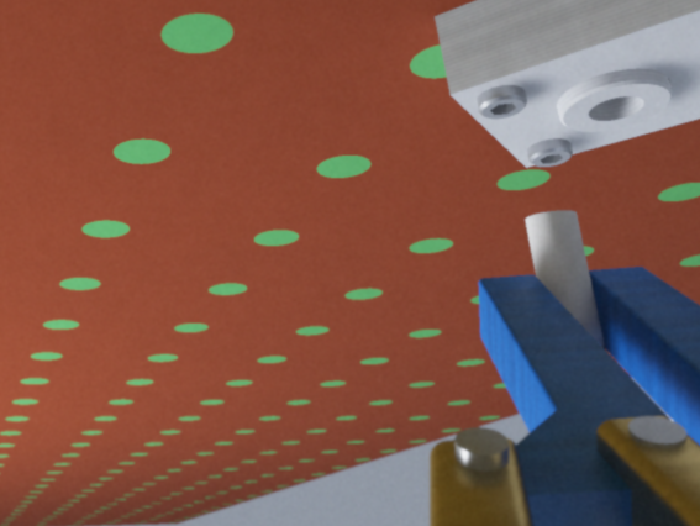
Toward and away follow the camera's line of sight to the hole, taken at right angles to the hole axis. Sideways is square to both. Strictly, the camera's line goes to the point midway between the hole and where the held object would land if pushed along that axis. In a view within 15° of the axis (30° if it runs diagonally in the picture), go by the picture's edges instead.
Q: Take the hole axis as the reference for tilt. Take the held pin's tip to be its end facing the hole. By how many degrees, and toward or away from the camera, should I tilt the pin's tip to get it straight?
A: 7 degrees, away from the camera.
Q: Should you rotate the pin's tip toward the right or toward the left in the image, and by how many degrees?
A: Toward the left, 2°
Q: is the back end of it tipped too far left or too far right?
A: left
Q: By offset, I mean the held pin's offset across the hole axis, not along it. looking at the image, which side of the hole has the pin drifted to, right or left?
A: left
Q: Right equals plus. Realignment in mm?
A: 12 mm
